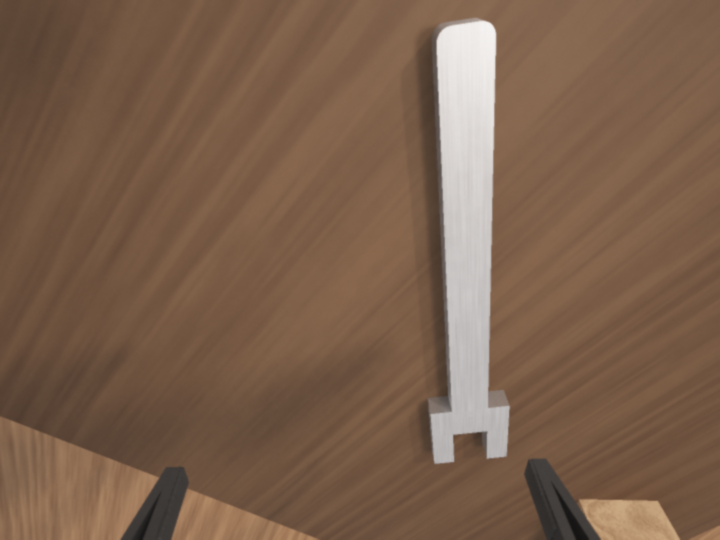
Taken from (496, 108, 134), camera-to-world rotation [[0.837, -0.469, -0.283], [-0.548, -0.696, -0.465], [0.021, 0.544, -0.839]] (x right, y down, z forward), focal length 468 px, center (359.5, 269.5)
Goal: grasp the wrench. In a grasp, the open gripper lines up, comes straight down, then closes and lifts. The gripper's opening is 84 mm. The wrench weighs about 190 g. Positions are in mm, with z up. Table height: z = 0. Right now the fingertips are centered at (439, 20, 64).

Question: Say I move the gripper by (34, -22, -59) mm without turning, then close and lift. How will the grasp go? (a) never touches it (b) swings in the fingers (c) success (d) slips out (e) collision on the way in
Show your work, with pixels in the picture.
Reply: Open fingertips: (349, 319) and (584, 315)
Their height above the table: 5 mm
Way in: clear.
The fingers overlap it by 4 mm from their tips.
Width at the pads: 14 mm
Once gripped, the pads press on it about 5° from head-on.
Weight: about 190 g
Center of mass: (466, 316), 0 mm horizontally from the middle of where it's gripped
The pads can hold that.
Answer: c

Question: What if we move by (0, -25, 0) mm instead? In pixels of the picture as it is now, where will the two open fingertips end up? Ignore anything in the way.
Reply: (253, 519) and (560, 512)
